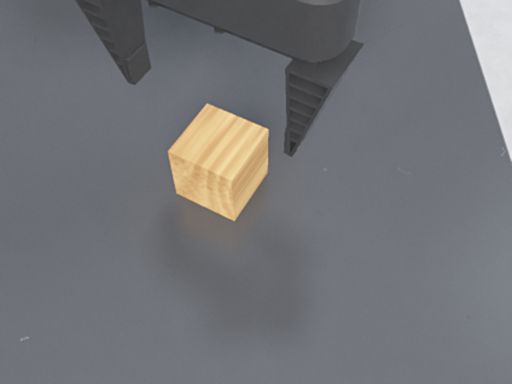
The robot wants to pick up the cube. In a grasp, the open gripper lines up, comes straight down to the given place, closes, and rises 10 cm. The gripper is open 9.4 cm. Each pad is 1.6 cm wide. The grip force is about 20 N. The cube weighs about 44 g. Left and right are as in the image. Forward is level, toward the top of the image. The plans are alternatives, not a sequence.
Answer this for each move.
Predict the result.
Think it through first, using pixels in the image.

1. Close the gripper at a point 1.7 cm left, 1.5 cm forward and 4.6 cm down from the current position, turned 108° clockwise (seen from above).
Open fingertips: (129, 182) and (250, 104)
Their height above the table: 2.2 cm
Way in: clear.
The fingers overlap it by 2.0 cm from their tips.
They meet a corner or a slope.
That's too steep for friction to hold.
Answer: It slips out as the fingers close.

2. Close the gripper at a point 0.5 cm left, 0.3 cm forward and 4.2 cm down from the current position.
Open fingertips: (147, 123) and (279, 185)
Their height above the table: 2.6 cm
Way in: clear.
The fingers overlap it by 1.6 cm from their tips.
Width at the pads: 4.2 cm
Once gripped, the pads press on it head-on.
Weight: about 44 g
Center of mass: (220, 162), 0.0 cm horizontally from the middle of where it's gripped
The pads can hold that.
Answer: It's held firmly, and lifts cleanly.

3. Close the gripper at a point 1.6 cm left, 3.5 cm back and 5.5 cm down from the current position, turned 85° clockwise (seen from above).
Open fingertips: (146, 284) and (227, 159)
Their height above the table: 1.4 cm
Way in: a finger hits the cube at (213, 125).
Answer: A finger hits the cube on the way in.

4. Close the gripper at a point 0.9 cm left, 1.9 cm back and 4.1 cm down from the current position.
Open fingertips: (136, 149) and (272, 217)
Their height above the table: 2.7 cm
Way in: clear.
The fingers overlap it by 1.5 cm from their tips.
Width at the pads: 4.1 cm
Once gripped, the pads press on it head-on.
Weight: about 44 g
Center of mass: (220, 162), 1.9 cm horizontally from the middle of where it's gripped
The pads can hold that.
Answer: It's held firmly, and lifts cleanly.

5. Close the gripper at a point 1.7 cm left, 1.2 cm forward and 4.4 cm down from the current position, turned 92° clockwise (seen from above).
Open fingertips: (143, 196) and (234, 95)
Their height above the table: 2.4 cm
Way in: clear.
The fingers overlap it by 1.8 cm from their tips.
Width at the pads: 4.1 cm
Once gripped, the pads press on it head-on.
Weight: about 44 g
Center of mass: (220, 162), 2.0 cm horizontally from the middle of where it's gripped
The pads can hold that.
Answer: It's held firmly, and lifts cleanly.

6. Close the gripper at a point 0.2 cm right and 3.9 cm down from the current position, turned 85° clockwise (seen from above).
Open fingertips: (182, 214) and (256, 101)
Their height above the table: 2.9 cm
Way in: clear.
The fingers overlap it by 1.3 cm from their tips.
Width at the pads: 4.2 cm
Once gripped, the pads press on it head-on.
Weight: about 44 g
Center of mass: (220, 162), 0.1 cm horizontally from the middle of where it's gripped
The pads can hold that.
Answer: It's held firmly, and lifts cleanly.
